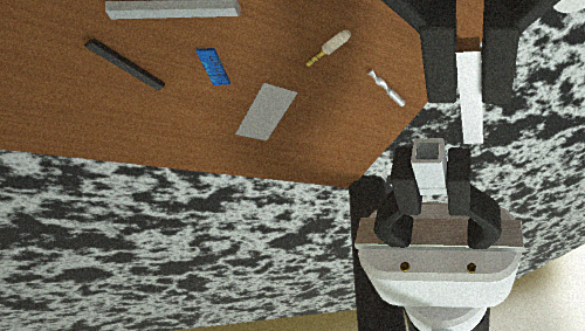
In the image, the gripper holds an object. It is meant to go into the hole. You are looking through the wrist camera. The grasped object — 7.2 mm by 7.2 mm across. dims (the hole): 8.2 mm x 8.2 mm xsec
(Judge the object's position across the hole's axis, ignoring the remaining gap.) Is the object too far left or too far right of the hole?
right
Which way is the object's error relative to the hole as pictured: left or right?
Right
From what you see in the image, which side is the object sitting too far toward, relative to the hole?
The right
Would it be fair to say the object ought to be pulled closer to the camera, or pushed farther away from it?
pulled
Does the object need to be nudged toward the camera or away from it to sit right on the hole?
Toward it
